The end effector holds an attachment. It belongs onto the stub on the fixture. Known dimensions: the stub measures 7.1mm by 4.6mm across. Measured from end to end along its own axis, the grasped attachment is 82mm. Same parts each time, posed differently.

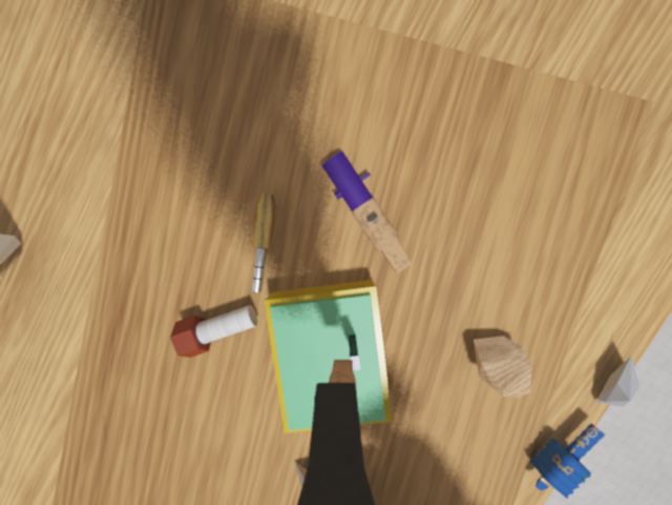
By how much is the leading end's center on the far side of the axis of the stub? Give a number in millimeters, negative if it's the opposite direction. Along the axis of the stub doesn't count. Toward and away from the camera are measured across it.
0.5
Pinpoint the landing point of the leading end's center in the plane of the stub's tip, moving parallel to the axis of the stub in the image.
[343, 364]

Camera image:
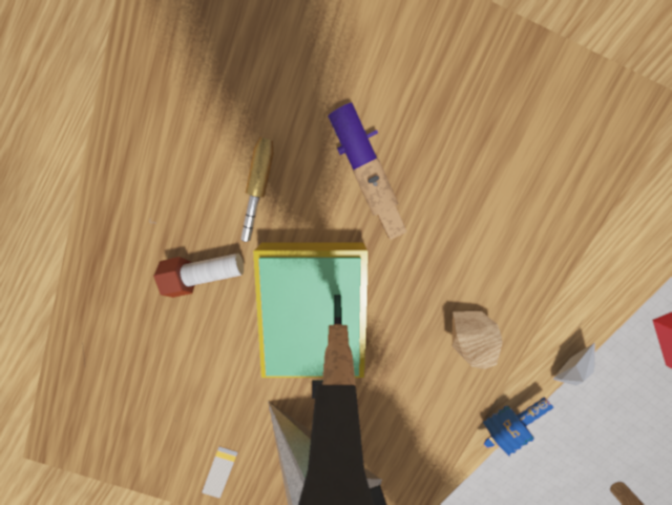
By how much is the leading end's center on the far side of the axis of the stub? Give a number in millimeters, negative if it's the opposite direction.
0.0
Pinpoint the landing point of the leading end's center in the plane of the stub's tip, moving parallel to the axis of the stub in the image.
[337, 323]

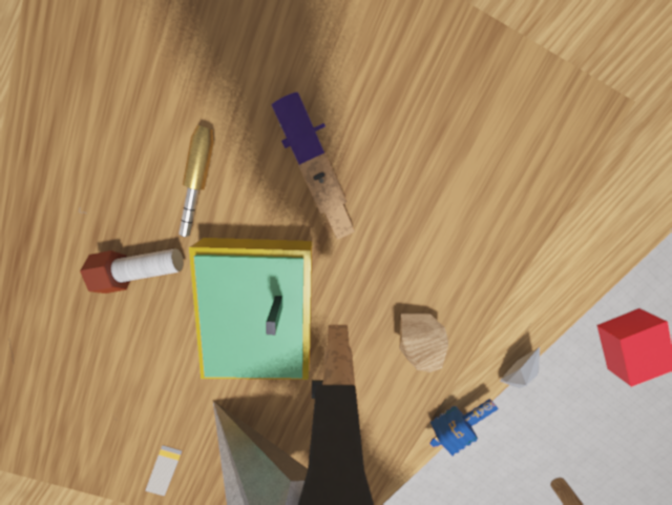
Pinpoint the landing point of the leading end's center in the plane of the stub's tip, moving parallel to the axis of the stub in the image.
[337, 329]

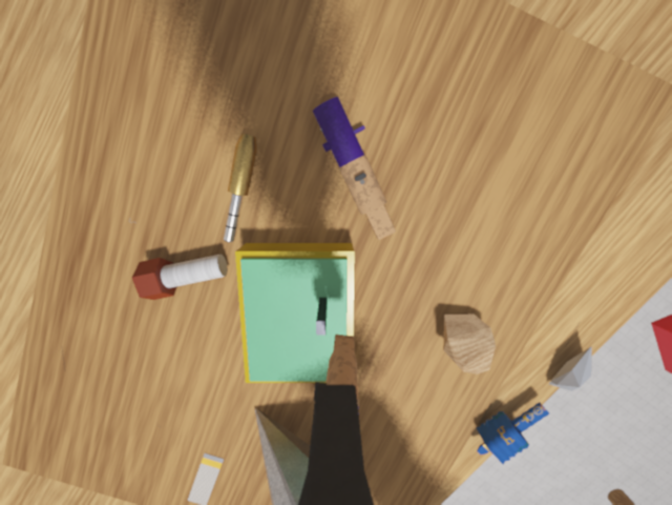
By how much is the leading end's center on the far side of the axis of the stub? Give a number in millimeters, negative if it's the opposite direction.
6.5
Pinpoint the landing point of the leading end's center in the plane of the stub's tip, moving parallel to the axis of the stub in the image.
[343, 340]

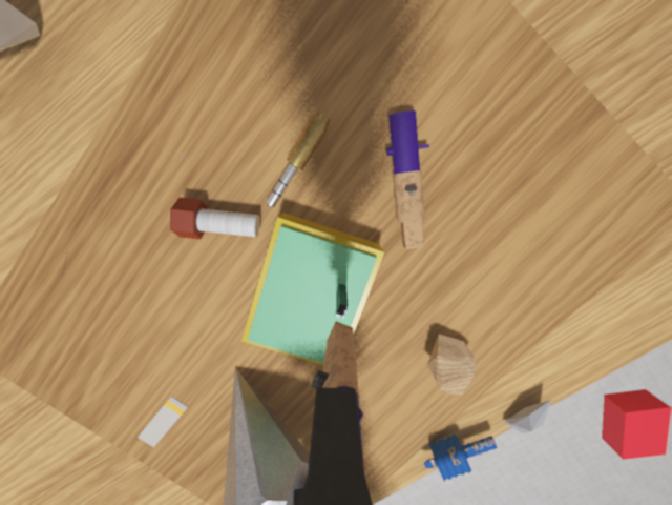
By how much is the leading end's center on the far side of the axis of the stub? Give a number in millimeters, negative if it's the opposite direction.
4.0
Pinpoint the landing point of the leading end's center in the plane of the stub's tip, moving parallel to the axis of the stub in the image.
[339, 318]

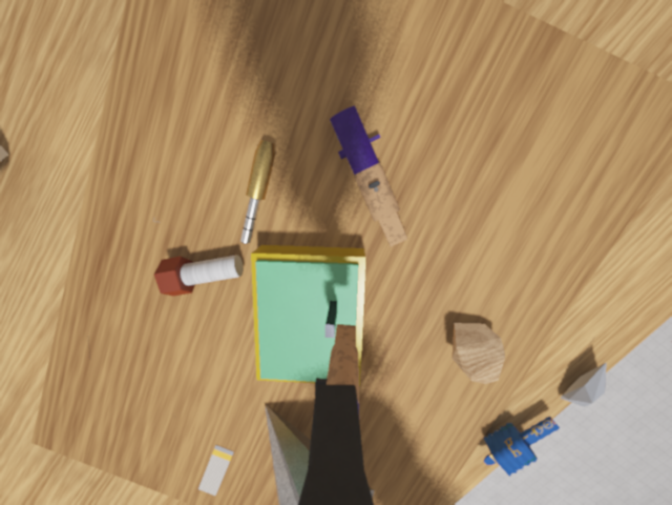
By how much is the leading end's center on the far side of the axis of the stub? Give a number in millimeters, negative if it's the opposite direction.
-3.3
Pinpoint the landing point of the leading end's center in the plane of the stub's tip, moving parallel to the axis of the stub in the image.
[346, 327]

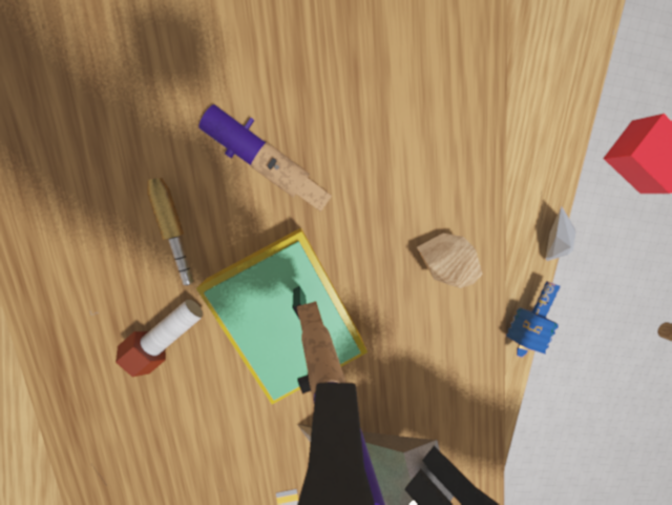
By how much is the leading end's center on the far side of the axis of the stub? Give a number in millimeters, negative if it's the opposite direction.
-1.9
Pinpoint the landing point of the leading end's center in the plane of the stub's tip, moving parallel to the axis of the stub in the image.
[309, 307]

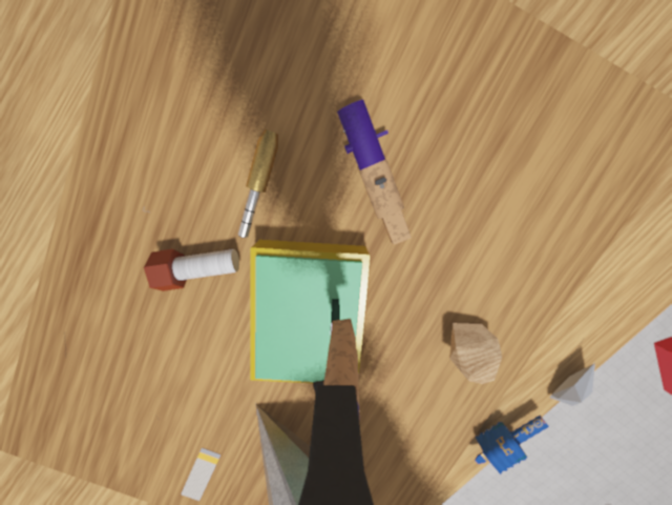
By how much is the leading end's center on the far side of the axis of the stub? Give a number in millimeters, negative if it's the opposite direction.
-2.1
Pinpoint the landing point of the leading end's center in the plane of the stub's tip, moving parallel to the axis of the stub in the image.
[343, 325]
